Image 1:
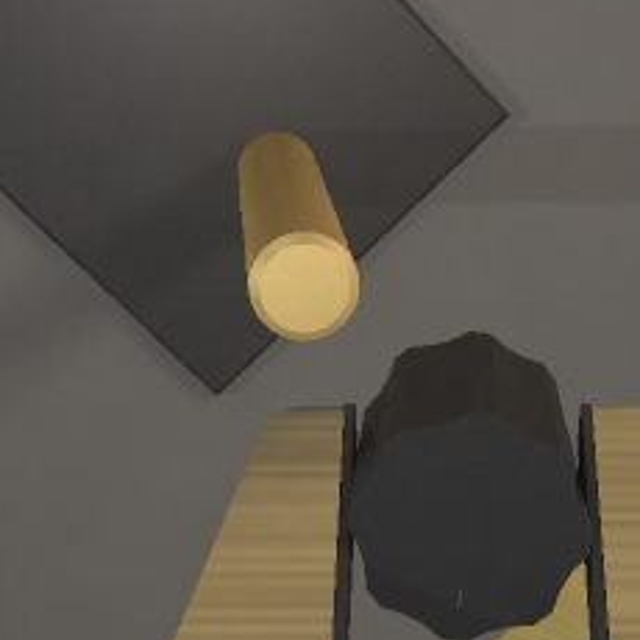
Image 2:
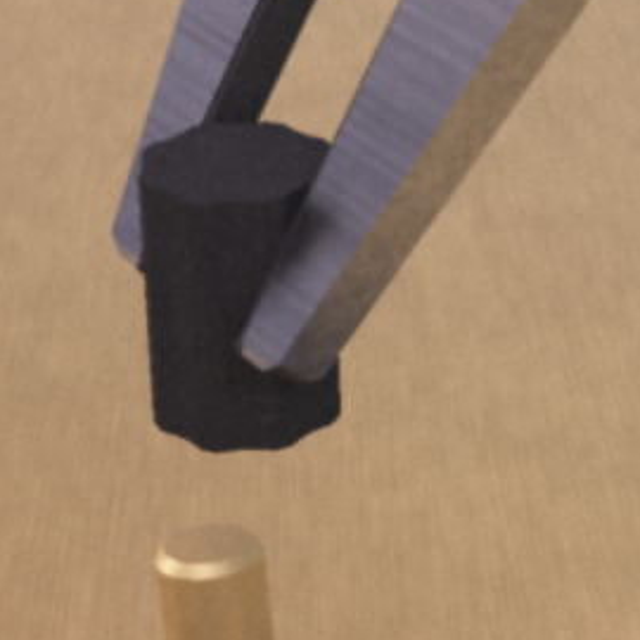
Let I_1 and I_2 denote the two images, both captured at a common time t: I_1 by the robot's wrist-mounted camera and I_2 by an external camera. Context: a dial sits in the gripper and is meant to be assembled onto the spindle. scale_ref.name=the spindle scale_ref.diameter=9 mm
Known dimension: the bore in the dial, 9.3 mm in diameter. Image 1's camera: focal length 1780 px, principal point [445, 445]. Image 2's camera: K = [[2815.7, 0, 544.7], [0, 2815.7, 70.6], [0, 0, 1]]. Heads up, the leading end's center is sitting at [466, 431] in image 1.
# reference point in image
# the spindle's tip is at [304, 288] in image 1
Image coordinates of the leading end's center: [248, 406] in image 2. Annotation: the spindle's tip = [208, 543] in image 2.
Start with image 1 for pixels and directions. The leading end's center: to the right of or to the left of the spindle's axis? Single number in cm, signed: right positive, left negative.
0.82
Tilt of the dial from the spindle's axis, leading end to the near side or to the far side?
far side
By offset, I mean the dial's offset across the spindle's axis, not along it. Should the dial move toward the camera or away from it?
toward
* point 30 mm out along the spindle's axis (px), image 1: [328, 387]
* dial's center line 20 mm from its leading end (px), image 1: [469, 513]
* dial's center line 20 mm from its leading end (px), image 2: [237, 197]
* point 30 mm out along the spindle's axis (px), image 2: [169, 195]
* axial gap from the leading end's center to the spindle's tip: 0.47 cm
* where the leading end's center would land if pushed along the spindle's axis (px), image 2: [253, 456]
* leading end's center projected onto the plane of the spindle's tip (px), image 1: [458, 415]
